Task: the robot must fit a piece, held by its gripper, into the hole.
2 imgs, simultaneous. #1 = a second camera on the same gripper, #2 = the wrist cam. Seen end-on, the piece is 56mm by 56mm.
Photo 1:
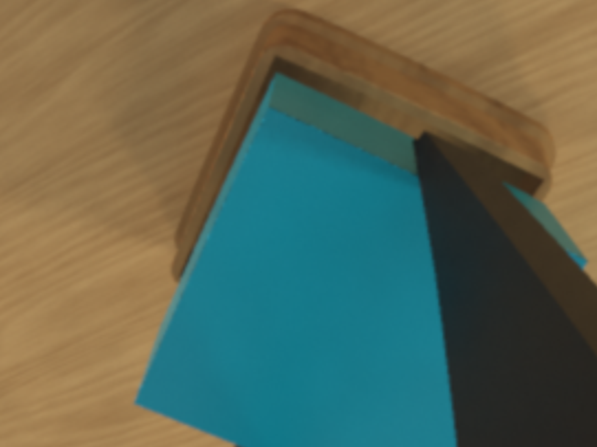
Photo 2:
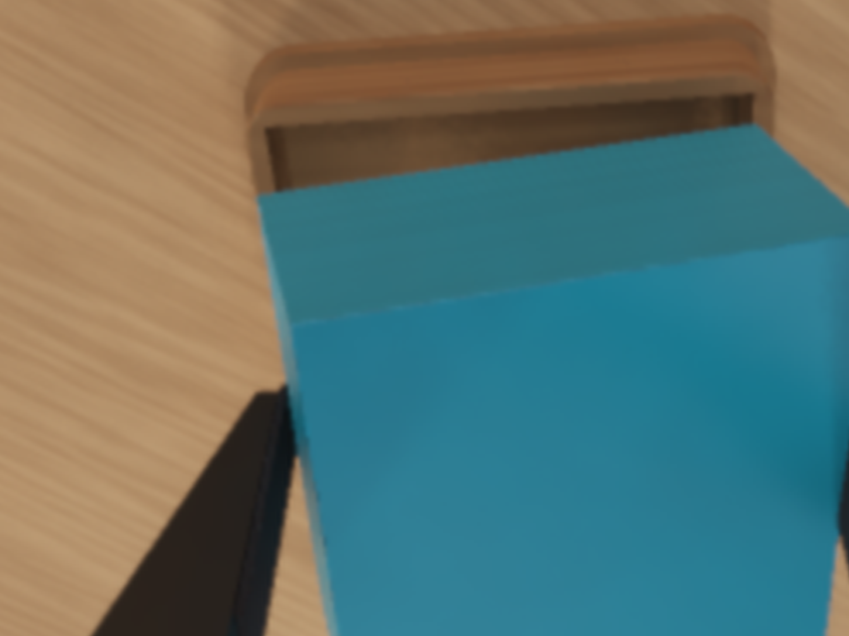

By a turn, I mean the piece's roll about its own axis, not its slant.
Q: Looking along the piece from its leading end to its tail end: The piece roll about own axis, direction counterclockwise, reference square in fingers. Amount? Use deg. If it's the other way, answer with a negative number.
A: -2.6
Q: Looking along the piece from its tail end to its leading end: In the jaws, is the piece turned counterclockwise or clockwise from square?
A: counterclockwise
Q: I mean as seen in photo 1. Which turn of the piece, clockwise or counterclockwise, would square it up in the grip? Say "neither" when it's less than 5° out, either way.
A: neither
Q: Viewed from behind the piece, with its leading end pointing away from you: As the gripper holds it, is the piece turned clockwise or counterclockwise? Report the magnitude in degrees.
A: counterclockwise, 2.6°
